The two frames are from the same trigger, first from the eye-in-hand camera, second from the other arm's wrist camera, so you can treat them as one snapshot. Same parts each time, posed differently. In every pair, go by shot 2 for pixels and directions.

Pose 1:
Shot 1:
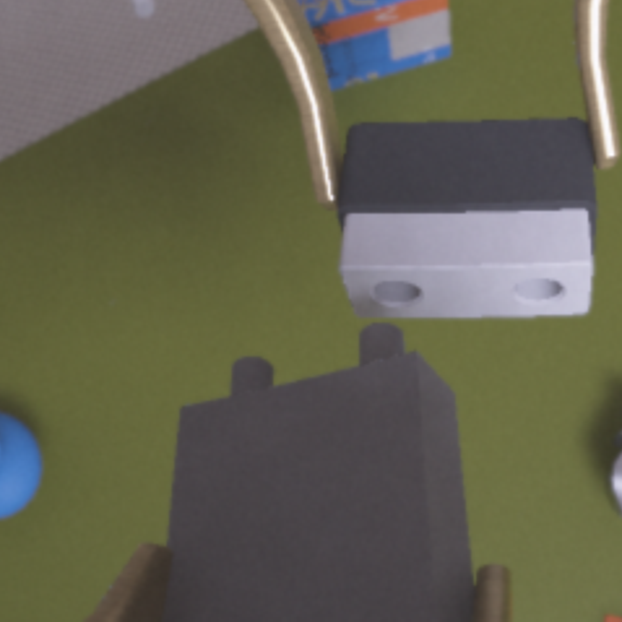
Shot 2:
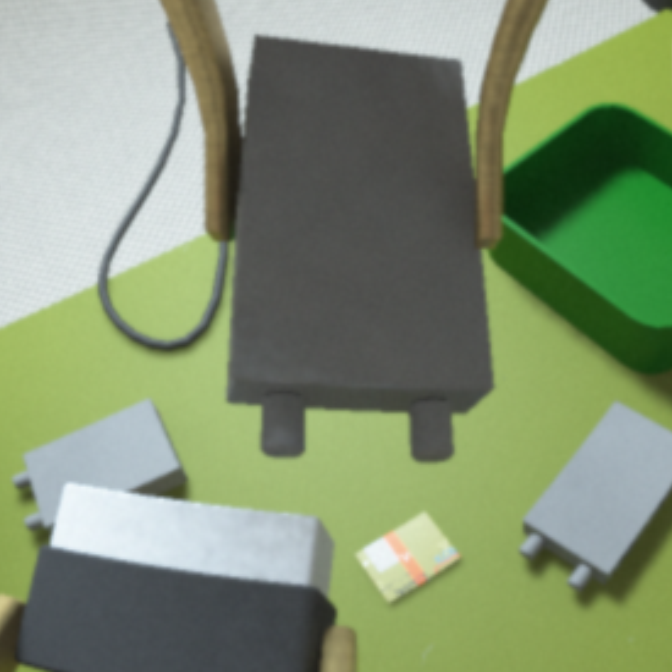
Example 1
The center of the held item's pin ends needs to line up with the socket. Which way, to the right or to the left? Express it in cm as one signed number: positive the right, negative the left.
-2.14
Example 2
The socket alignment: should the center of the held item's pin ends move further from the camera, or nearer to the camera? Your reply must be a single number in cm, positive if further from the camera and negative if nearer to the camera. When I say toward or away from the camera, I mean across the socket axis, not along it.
0.69
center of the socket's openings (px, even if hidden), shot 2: [200, 516]

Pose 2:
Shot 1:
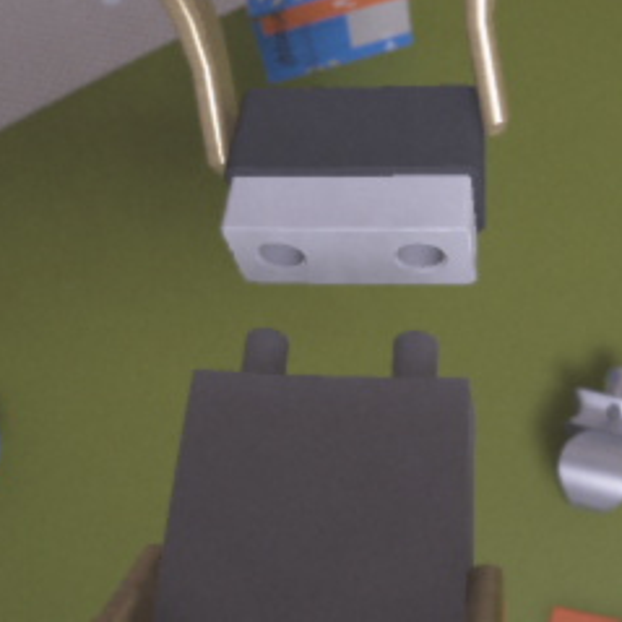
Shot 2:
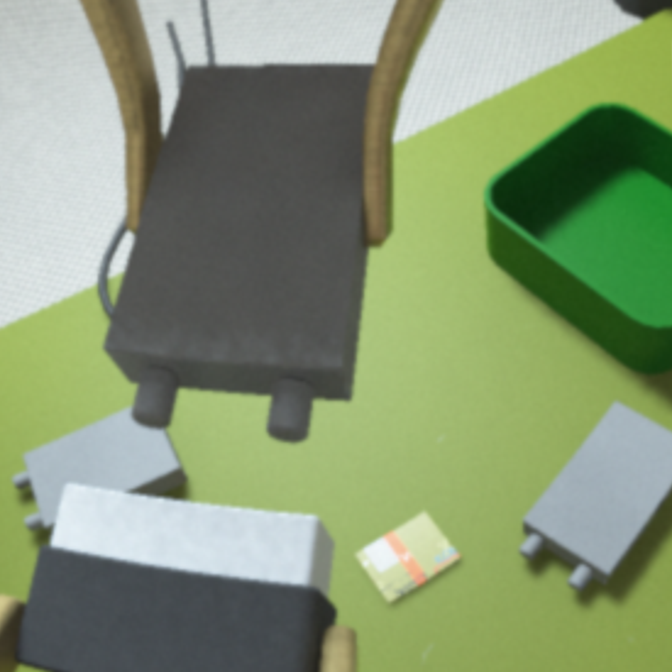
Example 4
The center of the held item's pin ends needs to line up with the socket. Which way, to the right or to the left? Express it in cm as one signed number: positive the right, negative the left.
0.00
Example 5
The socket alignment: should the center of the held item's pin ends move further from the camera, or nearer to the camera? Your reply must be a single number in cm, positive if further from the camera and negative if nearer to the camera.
0.00
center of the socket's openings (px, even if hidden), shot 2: [200, 516]

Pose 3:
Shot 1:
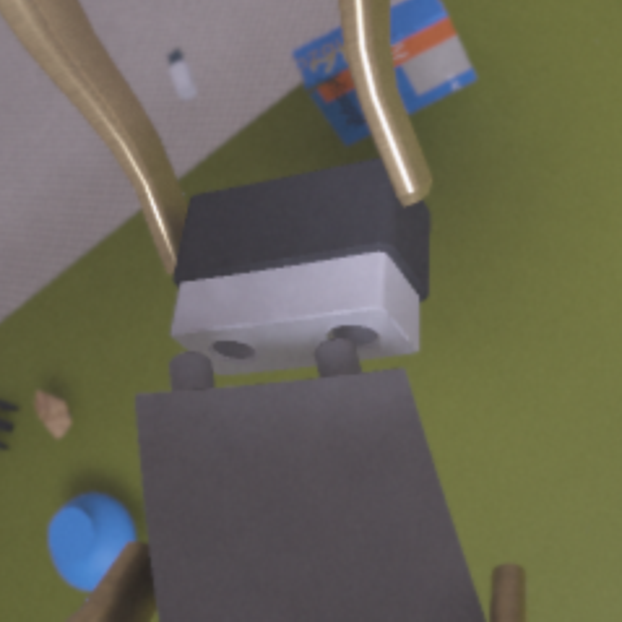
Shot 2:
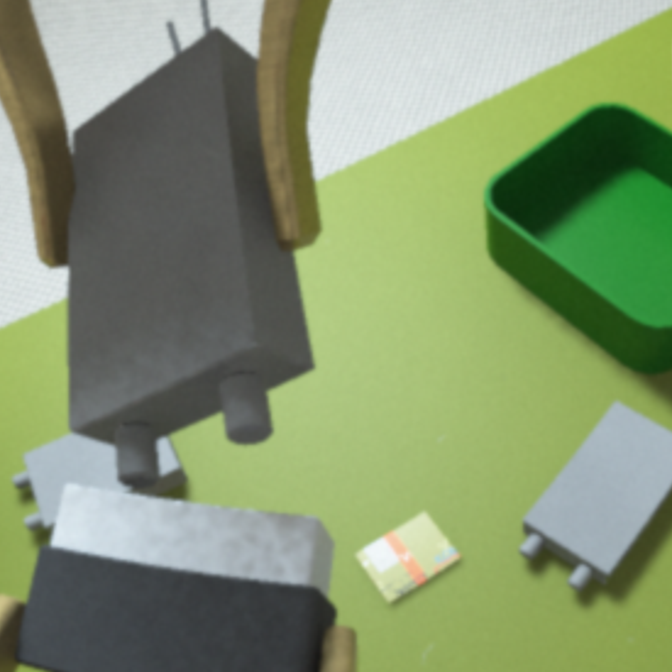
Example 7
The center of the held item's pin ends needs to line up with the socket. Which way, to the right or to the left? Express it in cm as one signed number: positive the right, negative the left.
0.26
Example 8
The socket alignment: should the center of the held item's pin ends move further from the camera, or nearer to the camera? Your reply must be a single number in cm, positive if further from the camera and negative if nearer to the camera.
0.79
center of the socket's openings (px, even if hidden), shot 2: [200, 516]

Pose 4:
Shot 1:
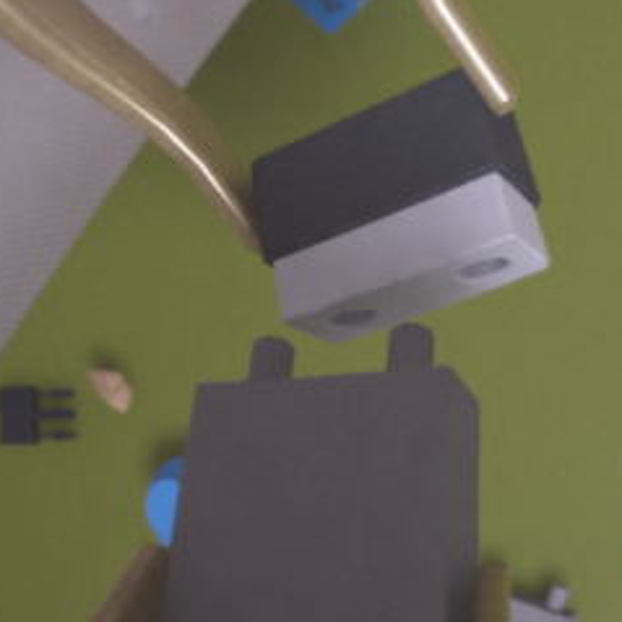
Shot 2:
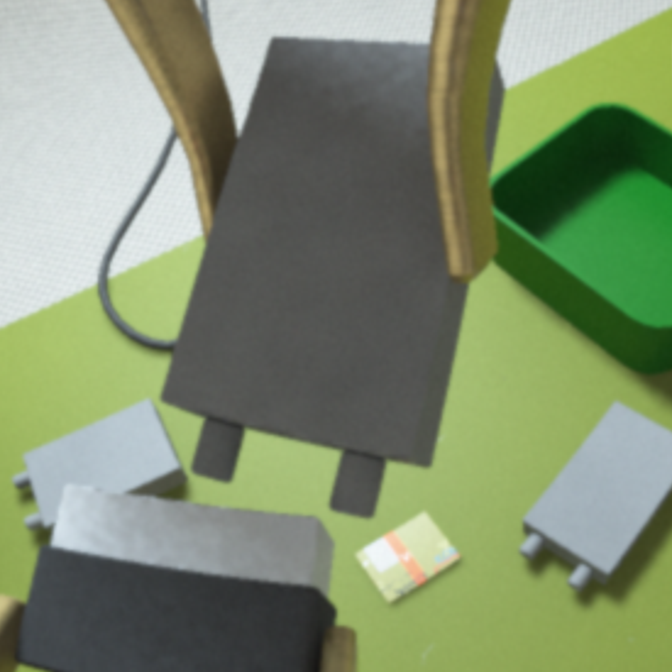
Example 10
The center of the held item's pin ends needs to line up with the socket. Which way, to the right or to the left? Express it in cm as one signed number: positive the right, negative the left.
-1.05
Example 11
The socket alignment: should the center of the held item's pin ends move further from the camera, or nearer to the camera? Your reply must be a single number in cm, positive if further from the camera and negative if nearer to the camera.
0.63
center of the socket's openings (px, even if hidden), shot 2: [200, 516]

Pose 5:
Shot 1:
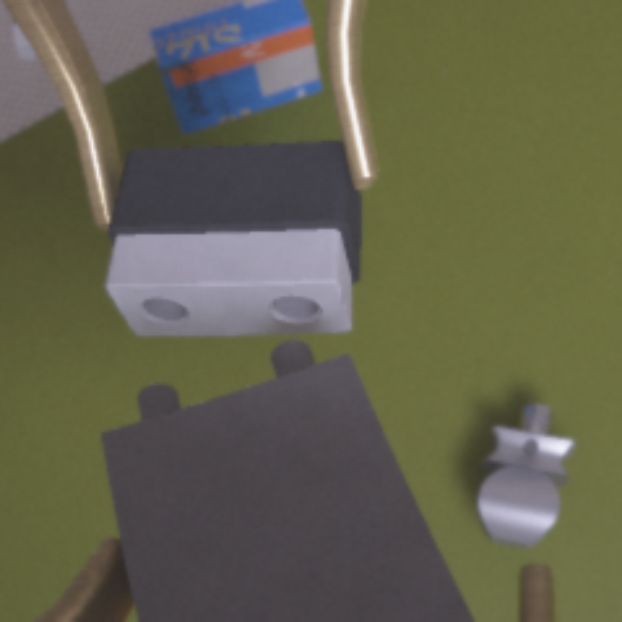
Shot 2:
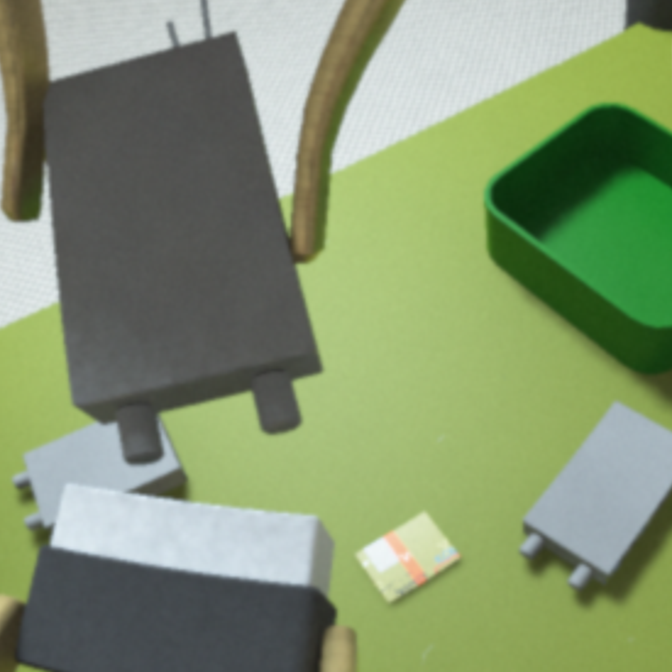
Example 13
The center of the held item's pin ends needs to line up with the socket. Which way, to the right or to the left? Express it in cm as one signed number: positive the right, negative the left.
0.01
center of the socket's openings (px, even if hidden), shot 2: [200, 516]

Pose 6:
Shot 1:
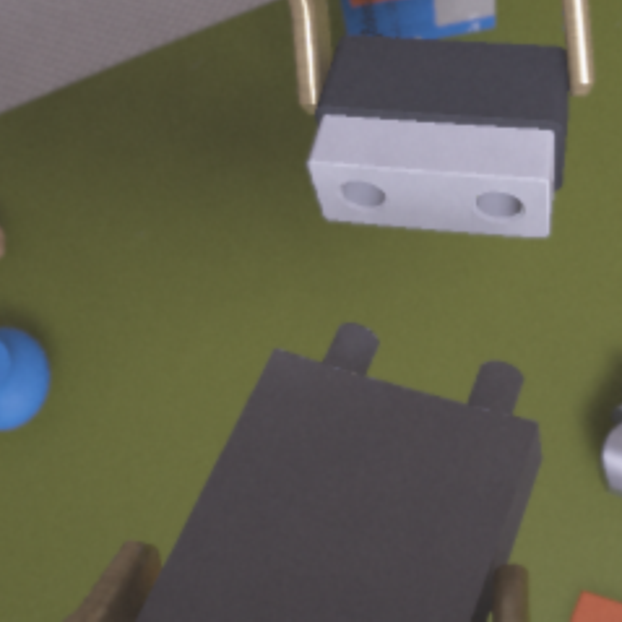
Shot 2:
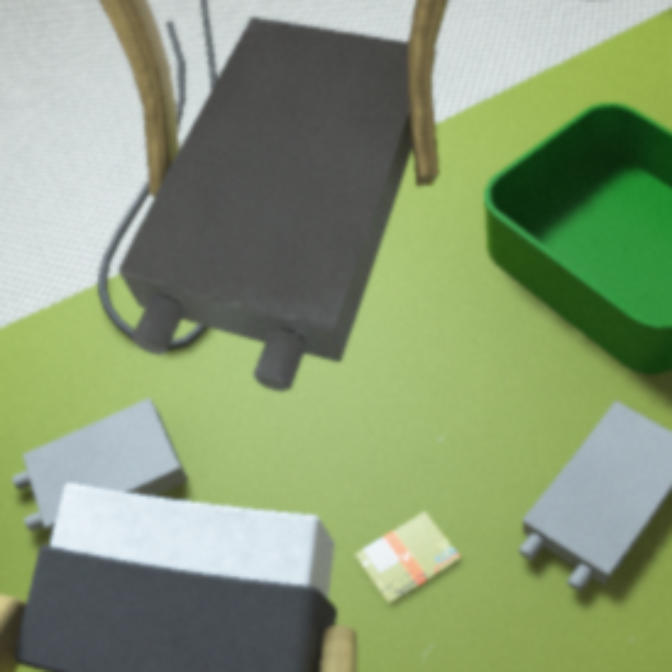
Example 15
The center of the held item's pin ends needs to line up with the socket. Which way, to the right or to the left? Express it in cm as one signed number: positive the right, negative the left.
0.33
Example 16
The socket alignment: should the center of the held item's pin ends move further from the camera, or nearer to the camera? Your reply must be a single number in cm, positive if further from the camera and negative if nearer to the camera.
-0.27
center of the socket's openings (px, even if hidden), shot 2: [200, 516]
